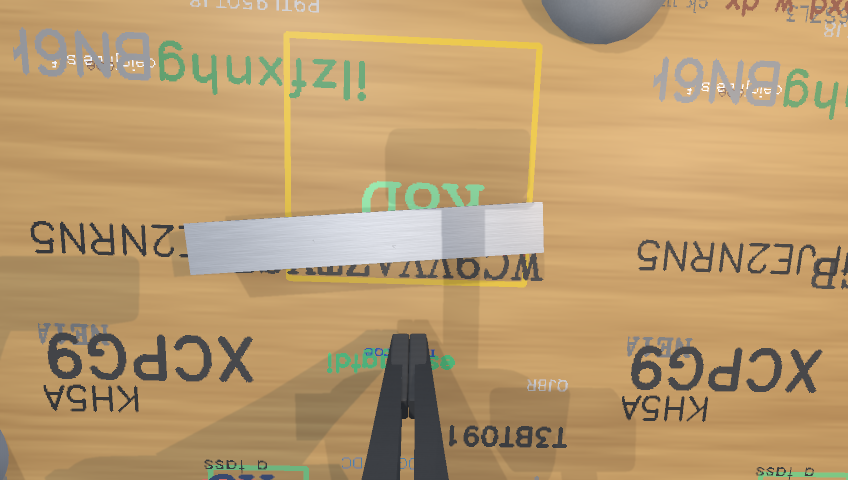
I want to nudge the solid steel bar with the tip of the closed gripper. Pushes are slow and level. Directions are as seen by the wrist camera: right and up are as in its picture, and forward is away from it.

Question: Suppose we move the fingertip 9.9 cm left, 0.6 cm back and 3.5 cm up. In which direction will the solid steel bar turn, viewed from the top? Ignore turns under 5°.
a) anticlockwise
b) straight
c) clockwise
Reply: b

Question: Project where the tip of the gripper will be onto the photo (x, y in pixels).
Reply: [167, 260]
